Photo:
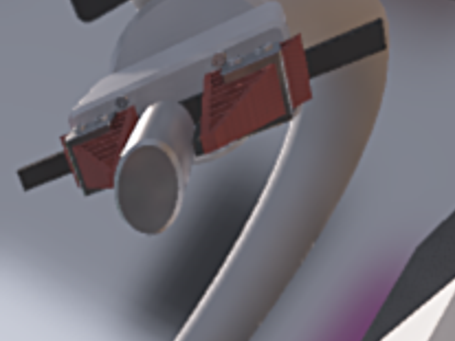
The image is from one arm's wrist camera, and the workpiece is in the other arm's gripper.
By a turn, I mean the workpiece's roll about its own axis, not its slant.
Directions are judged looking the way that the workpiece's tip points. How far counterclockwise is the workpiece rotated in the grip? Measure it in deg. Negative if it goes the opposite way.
+16

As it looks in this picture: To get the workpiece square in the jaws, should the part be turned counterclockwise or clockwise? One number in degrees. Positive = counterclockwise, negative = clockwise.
+16

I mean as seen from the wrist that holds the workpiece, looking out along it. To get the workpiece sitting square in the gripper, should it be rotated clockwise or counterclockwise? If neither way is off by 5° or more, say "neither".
Clockwise

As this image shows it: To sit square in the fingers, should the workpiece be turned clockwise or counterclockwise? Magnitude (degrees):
Counterclockwise, 16°
